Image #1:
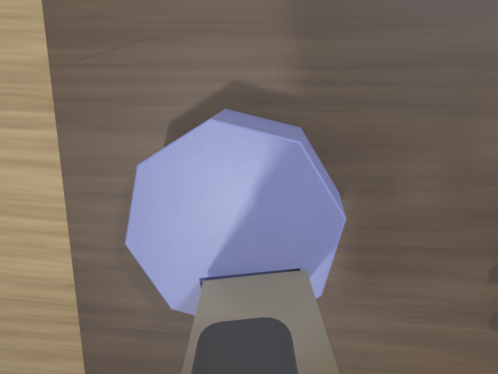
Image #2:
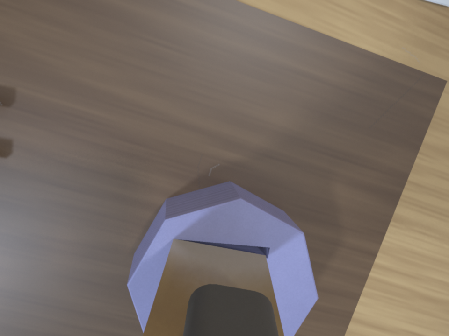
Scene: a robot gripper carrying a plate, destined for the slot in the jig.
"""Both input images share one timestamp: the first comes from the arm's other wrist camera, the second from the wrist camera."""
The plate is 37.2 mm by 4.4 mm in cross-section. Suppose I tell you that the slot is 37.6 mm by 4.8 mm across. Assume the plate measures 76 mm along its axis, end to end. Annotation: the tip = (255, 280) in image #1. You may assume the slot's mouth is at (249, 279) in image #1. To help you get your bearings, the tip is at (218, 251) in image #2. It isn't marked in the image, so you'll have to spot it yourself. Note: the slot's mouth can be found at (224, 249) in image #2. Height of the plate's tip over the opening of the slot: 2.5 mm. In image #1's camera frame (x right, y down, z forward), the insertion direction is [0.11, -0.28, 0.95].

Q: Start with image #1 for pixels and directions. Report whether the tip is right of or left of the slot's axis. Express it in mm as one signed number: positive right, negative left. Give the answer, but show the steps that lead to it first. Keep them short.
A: Tip at (255, 280), slot at (249, 279)
Gap along the axis ≈ 2.5 mm
Pushed straight in, it lands at (256, 277)
Its miss has a component of 5.9 px right
Scale that way ≈ 2.75 px/mm
Offset = 5.9 / 2.75 = 2.1 mm
=> 2.1
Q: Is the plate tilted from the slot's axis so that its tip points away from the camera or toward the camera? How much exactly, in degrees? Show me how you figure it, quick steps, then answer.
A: If it were straight, the plate would be seen about 29° from end-on
It's seen about 25° from end-on
Its tail end leans 29 - 25 = 4° toward the camera, so its tip points away from the camera
=> Away, 4 degrees
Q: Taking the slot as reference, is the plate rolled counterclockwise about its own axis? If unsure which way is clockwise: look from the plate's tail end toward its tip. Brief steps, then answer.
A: Across its tip, its midline runs from (204, 286) to (307, 275)
Matched to the slot, that would run from (204, 288) to (306, 273)
So it's rolled about 3° clockwise
=> No
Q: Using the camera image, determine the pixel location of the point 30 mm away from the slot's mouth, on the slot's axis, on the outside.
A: (238, 327)
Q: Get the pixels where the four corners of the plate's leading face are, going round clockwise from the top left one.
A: (203, 280), (306, 269), (307, 281), (204, 292)
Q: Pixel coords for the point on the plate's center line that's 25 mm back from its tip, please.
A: (256, 316)
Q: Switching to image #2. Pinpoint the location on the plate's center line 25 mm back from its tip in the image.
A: (217, 283)
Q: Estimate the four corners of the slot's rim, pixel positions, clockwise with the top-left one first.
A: (178, 239), (269, 247), (268, 258), (177, 250)
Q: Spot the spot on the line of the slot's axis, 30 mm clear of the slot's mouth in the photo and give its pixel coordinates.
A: (235, 284)
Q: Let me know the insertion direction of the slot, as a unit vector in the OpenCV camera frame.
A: [-0.13, -0.19, 0.97]
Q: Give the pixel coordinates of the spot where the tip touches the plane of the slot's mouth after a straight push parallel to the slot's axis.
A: (218, 249)
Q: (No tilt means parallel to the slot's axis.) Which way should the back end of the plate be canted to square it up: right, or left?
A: It should be canted right.
